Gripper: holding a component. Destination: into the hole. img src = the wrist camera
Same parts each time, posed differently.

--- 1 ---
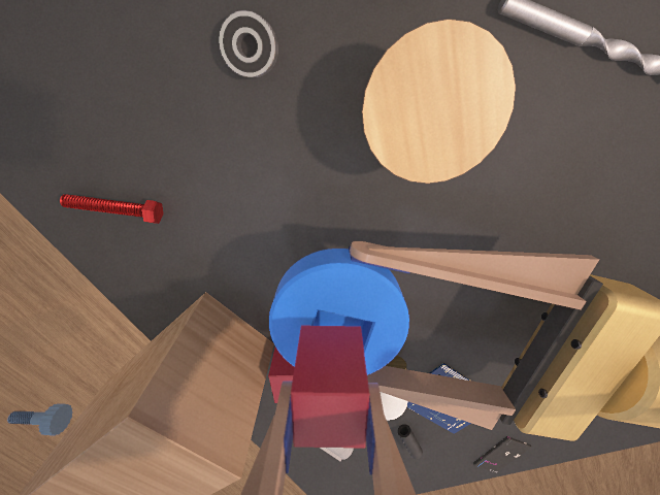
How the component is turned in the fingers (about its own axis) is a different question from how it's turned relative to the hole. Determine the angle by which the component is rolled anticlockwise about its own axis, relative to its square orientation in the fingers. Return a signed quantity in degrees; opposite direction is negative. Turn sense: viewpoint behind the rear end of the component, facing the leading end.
0
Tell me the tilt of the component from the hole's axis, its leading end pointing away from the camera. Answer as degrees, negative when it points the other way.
0
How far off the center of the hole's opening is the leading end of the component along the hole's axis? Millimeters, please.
8 mm

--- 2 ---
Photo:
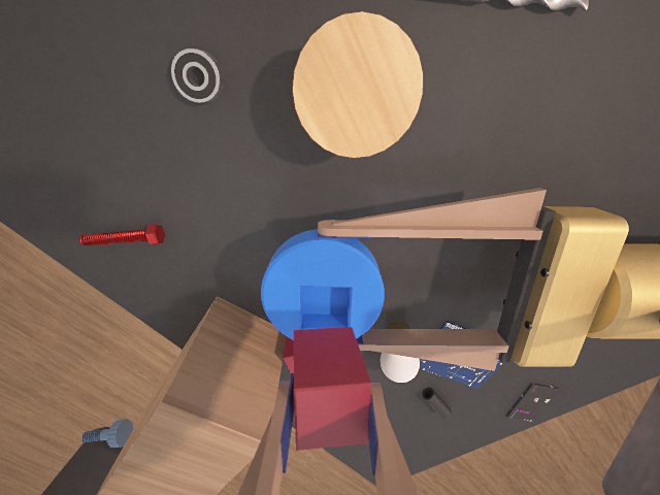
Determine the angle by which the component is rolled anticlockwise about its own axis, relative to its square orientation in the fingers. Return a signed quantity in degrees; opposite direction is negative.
0
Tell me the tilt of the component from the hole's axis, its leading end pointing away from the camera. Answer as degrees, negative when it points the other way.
6
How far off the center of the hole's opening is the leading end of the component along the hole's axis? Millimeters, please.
31 mm

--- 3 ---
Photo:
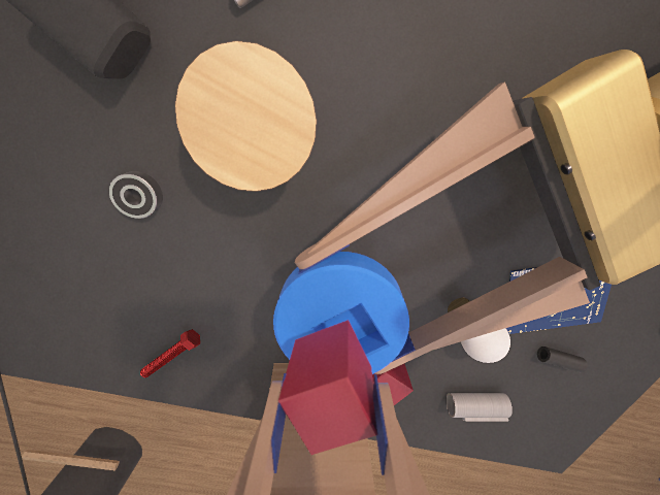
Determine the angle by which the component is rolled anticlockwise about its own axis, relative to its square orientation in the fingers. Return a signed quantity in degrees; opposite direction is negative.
26
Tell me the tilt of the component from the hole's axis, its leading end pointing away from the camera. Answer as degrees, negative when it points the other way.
3
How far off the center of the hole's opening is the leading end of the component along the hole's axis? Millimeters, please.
11 mm

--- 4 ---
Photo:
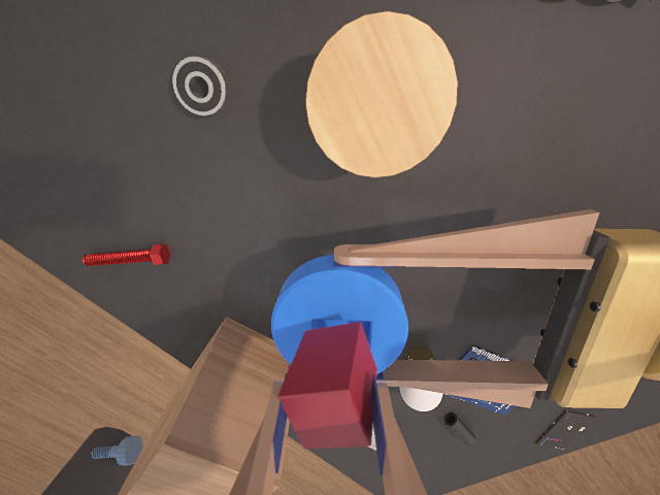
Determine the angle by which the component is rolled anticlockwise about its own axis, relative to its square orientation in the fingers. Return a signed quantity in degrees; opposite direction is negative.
20
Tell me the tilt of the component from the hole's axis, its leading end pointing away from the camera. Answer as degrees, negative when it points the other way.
-1
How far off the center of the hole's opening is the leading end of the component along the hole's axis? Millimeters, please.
10 mm

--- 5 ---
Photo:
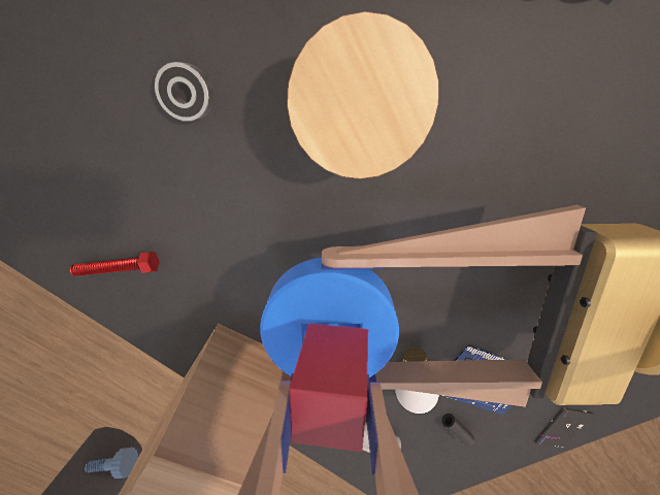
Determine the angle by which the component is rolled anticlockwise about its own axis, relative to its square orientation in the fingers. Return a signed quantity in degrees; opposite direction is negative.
-1
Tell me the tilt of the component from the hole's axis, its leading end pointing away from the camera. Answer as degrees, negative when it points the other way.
0
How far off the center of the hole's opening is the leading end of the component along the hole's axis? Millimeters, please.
7 mm

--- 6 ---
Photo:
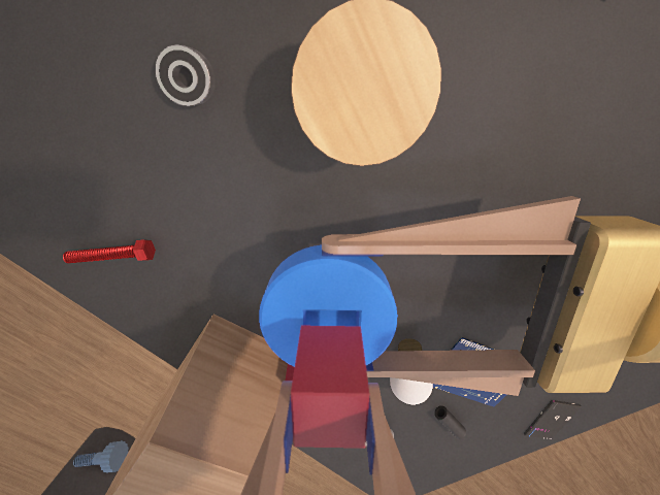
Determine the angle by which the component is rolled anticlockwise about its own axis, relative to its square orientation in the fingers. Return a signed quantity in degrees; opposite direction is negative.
0
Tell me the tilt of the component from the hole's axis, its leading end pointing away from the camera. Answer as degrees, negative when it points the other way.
0
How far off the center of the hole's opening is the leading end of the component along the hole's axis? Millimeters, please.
10 mm

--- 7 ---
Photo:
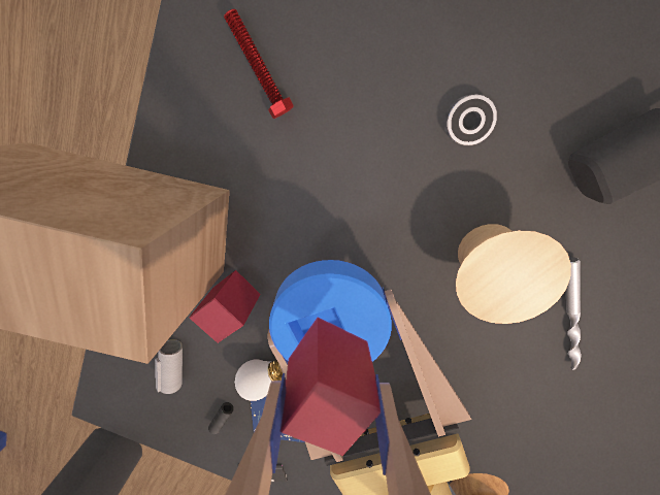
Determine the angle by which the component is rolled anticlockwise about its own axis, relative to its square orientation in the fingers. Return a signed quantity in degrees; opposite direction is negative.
-31
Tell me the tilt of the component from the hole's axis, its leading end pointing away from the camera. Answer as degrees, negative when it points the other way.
0
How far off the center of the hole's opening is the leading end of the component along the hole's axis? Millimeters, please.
26 mm

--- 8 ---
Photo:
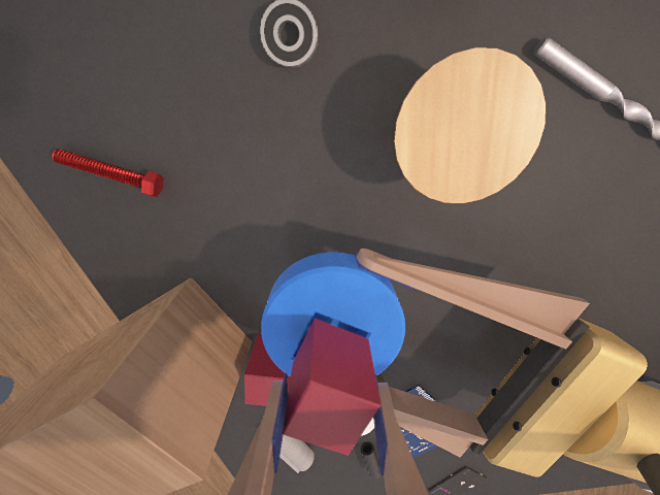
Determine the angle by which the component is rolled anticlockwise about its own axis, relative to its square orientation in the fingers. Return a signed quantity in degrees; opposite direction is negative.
-24
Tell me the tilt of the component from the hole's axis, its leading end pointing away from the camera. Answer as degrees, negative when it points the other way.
0
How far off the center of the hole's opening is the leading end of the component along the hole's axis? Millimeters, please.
3 mm
